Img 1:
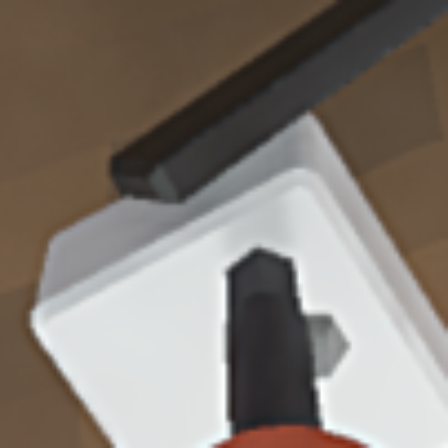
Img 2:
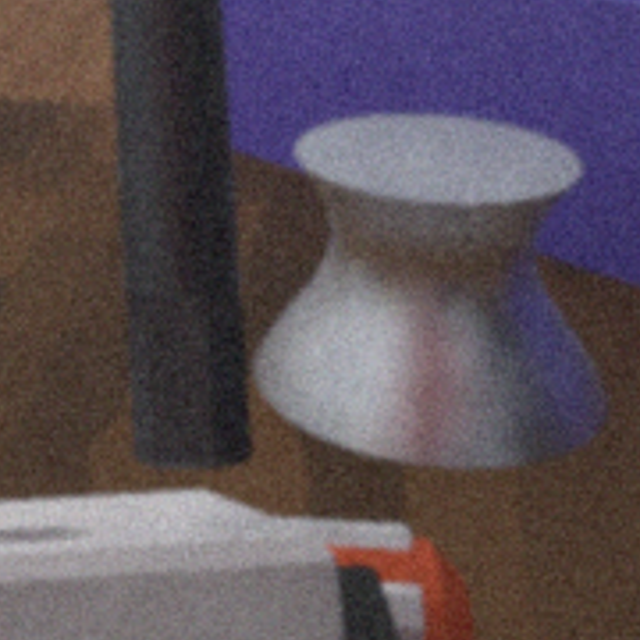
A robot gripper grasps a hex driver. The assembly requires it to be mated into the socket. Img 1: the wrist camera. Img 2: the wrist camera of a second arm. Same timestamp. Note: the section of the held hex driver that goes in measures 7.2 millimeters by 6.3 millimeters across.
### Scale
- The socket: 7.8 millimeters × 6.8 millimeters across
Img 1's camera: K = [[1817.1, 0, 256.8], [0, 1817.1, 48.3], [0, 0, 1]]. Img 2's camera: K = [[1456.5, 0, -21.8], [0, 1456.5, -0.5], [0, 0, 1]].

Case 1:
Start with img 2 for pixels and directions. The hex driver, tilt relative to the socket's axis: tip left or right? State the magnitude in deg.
1° left

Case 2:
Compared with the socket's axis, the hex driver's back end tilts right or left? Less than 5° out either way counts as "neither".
neither

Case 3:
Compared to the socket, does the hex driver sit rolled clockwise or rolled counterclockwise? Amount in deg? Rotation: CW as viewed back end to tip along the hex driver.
22° clockwise

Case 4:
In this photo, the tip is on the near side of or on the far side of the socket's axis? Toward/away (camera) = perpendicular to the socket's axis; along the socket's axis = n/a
far side

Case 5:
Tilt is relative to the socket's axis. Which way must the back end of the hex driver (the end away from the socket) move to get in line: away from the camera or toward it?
Away from the camera
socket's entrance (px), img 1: [309, 346]
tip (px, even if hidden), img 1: [262, 280]
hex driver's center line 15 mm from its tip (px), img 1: [269, 358]
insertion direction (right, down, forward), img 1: [-0.01, -0.33, 0.94]
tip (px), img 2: [193, 464]
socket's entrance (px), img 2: [37, 534]
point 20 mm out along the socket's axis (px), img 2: [18, 198]
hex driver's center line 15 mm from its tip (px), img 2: [178, 214]
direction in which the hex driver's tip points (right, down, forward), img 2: [0.03, 0.98, -0.20]
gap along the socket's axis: 3.5 mm
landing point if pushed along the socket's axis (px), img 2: [198, 525]
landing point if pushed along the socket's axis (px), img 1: [262, 263]
